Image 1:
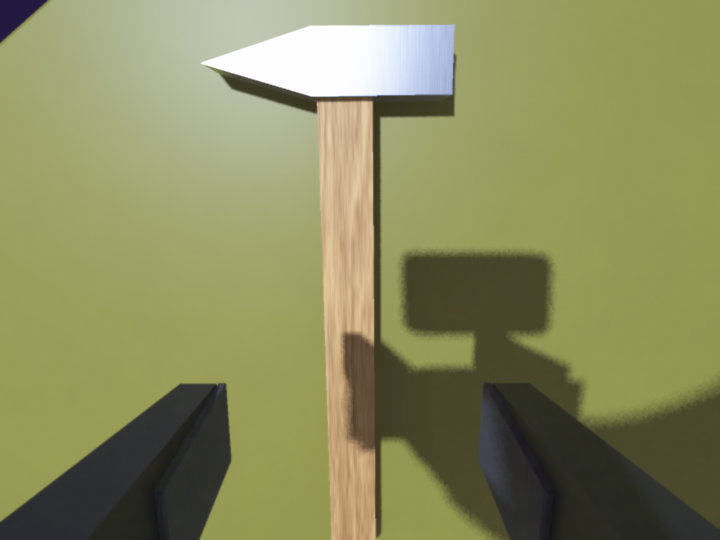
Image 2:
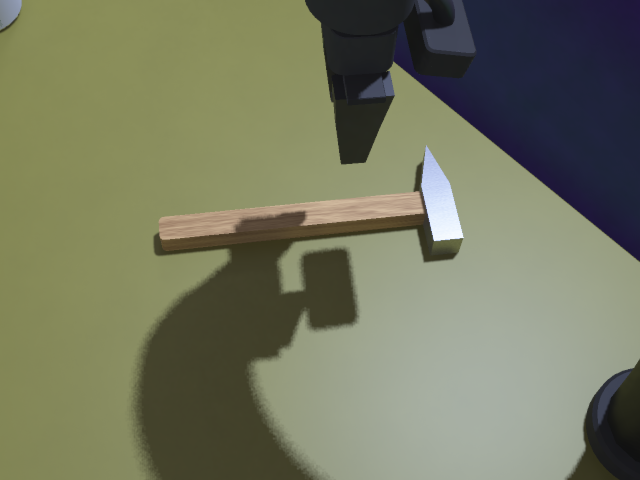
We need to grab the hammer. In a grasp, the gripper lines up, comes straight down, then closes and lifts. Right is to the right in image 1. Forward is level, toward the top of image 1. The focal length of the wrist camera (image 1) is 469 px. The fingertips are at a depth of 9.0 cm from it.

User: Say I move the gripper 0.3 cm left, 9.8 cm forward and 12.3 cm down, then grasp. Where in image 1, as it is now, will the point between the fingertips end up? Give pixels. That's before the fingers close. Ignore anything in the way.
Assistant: (346, 28)

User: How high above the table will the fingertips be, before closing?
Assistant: 1.2 cm

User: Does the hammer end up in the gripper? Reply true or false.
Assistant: false

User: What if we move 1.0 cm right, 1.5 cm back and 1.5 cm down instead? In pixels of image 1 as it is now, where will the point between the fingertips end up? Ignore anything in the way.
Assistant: (400, 446)

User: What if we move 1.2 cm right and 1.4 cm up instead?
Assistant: (428, 467)
